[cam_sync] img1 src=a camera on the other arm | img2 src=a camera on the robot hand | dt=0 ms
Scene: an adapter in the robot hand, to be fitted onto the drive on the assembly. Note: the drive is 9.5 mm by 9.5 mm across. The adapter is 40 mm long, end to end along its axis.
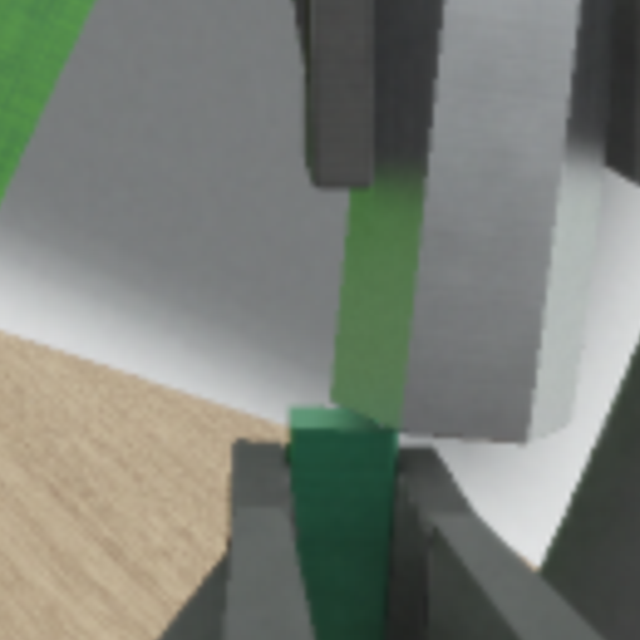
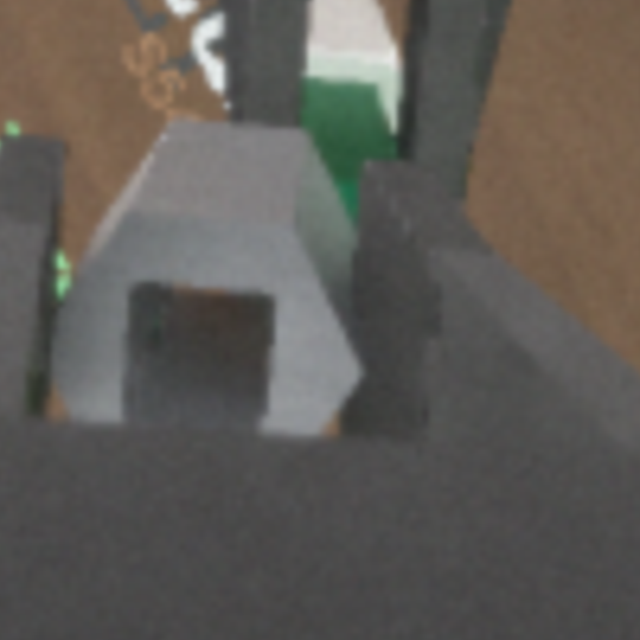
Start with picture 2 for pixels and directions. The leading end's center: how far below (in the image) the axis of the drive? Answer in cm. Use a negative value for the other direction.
0.0
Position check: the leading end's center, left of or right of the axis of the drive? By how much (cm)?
1.0 cm left
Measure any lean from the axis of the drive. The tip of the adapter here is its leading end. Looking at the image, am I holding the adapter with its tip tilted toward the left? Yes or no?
No
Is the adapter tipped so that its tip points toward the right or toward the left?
Its tip points toward the right.
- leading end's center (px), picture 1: x=451, y=414
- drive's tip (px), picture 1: x=342, y=418
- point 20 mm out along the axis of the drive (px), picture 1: x=353, y=195
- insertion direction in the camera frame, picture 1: [-0.04, 0.96, 0.27]
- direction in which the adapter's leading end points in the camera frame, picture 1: [-0.08, 0.95, 0.30]
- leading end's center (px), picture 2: x=231, y=236
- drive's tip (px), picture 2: x=349, y=238
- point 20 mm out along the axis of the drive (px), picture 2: x=359, y=301
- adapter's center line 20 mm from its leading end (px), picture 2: x=216, y=292
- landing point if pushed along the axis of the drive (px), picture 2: x=231, y=235
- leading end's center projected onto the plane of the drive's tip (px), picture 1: x=451, y=421
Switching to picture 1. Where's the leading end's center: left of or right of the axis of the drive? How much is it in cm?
1.0 cm right
